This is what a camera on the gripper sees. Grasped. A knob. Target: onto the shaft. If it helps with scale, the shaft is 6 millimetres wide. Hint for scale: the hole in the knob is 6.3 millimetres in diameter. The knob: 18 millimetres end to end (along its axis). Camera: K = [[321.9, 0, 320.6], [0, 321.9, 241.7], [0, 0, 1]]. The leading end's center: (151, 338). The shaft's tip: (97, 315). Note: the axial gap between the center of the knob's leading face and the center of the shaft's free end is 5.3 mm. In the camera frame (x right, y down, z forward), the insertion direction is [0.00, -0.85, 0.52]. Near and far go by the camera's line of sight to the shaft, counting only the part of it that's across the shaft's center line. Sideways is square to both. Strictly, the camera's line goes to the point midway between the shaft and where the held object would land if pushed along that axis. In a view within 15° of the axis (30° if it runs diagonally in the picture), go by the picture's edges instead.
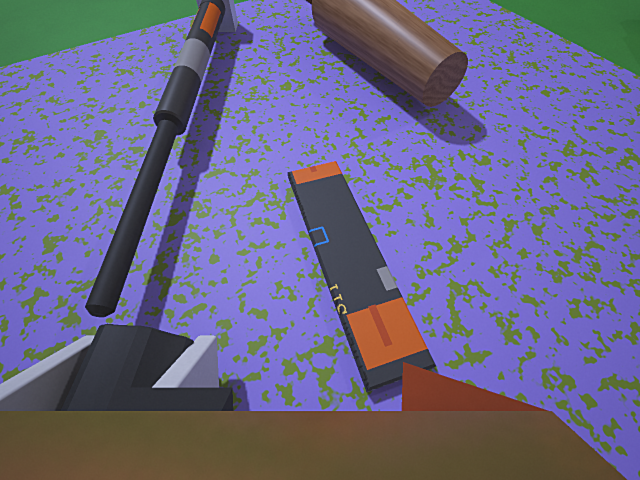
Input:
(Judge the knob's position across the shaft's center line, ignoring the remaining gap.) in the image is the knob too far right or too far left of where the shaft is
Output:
too far right
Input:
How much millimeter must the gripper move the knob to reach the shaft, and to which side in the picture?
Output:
11.7 mm to the left
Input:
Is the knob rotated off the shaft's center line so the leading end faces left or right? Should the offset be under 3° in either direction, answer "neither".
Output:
Right
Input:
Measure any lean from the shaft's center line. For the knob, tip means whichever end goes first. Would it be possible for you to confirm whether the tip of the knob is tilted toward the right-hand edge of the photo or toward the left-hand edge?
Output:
It is tilted toward the right-hand edge.
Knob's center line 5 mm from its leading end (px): (142, 362)
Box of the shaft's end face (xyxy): [89, 312, 105, 317]
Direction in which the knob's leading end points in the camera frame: [0.09, -0.85, 0.52]
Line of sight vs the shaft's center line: 74°
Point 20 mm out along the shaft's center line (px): (60, 414)
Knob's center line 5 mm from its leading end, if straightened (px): (144, 362)
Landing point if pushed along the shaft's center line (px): (157, 315)
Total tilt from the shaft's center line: 5°
